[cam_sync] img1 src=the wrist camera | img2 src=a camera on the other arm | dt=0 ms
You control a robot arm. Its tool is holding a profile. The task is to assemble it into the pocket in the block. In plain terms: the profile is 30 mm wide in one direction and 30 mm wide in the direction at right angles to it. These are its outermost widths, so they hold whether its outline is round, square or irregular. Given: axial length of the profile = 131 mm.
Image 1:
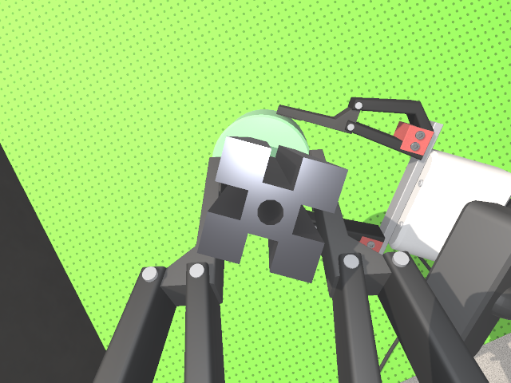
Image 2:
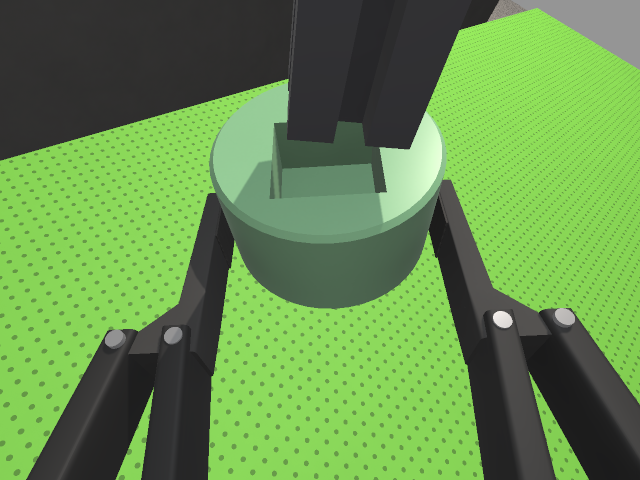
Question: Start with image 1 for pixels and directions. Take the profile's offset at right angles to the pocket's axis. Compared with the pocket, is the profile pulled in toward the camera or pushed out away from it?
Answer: Pulled in
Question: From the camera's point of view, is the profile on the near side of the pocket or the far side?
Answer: The near side.
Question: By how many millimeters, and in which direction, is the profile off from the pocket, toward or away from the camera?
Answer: 5.9 mm toward the camera
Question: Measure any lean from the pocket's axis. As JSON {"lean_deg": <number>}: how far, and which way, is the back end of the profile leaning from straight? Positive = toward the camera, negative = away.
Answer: {"lean_deg": 11}
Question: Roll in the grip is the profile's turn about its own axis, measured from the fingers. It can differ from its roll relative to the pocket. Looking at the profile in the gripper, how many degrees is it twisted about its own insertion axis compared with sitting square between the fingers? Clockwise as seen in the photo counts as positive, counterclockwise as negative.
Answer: 19°
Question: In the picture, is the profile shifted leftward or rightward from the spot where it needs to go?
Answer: It's shifted leftward.
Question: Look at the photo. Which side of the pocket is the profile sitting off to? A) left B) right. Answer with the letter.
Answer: A
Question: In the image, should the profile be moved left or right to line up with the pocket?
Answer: Right
